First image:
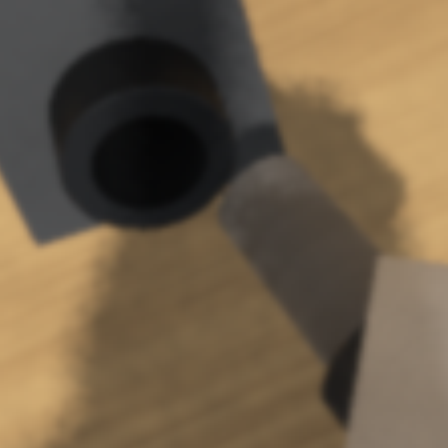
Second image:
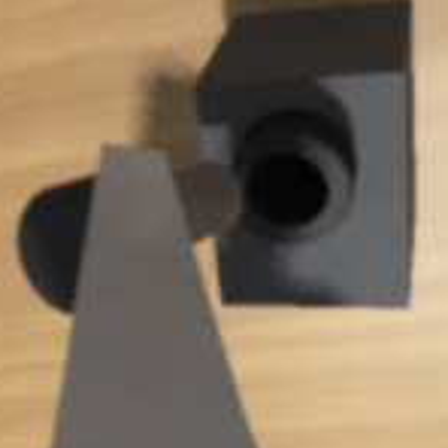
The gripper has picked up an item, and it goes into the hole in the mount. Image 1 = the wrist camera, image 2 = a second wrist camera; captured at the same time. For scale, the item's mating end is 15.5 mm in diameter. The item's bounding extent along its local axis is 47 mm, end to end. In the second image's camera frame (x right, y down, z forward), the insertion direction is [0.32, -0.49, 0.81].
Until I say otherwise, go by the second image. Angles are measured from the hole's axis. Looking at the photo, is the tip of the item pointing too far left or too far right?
It's pointing too far right.

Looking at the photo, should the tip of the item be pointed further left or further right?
It should be pointed further left.

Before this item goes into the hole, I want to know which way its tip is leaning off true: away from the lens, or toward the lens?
Away from the lens

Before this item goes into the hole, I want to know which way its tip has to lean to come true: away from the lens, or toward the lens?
Toward the lens
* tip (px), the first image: [260, 194]
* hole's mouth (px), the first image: [149, 163]
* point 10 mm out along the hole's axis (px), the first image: [161, 208]
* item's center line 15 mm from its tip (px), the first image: [321, 268]
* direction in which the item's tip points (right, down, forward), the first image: [-0.56, -0.72, 0.41]
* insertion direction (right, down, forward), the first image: [-0.24, -0.72, 0.65]
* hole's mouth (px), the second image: [287, 190]
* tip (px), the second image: [210, 196]
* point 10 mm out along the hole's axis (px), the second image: [280, 213]
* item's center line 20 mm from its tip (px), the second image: [154, 217]
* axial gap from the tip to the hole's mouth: 9 mm
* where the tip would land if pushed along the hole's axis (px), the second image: [219, 175]
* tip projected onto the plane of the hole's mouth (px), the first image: [246, 154]
